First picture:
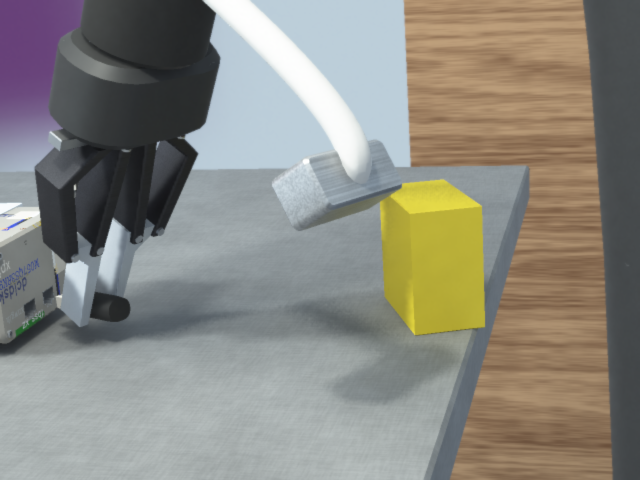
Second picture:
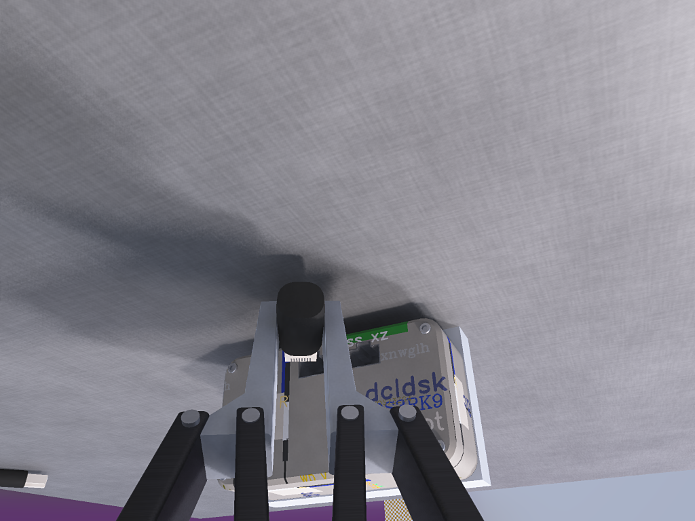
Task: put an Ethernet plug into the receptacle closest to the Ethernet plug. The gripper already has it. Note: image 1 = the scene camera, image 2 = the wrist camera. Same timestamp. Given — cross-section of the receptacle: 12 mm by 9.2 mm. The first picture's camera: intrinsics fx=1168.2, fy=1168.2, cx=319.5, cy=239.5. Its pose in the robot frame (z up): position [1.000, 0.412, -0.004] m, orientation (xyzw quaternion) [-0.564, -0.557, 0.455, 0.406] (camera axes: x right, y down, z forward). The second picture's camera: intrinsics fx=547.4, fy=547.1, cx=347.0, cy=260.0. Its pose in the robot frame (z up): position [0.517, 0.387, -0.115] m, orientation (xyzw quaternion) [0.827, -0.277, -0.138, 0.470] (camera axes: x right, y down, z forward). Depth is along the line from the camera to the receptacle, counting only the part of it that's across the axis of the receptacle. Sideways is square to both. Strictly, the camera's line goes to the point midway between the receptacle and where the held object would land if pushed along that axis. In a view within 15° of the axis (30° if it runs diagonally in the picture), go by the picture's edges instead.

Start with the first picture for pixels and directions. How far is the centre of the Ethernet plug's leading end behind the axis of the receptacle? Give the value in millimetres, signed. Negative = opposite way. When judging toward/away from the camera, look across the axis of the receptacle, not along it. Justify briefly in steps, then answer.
The first picture: tip at [64, 299], receptacle at [48, 295]
The second picture: tip at [300, 353], receptacle at [312, 366]
Let g be the gap along the axis, d the offset away from the first picture's camera, and s the offset downward in the first picture
s ≈ 2.0 mm
In the first picture it looks 9.0 mm out along the axis: 0.89 g + 0.46 d = 9.0
In the second picture it looks 6.6 mm out along the axis: 0.55 g + 0.78 d + 0.29 s = 6.6
Solving: g = 9.6 mm, d = 0.9 mm
Final answer: 0.9
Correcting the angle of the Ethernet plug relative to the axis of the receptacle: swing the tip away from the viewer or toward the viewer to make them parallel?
toward
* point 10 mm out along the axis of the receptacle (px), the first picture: [64, 295]
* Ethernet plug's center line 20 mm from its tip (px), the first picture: [86, 303]
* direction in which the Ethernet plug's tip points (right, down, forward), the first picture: [-0.74, -0.08, 0.67]
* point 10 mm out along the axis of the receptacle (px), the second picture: [300, 358]
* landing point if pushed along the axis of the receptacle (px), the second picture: [312, 361]
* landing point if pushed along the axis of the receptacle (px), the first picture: [48, 298]
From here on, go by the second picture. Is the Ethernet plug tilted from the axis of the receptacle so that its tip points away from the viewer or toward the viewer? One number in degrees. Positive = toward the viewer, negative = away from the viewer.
-24
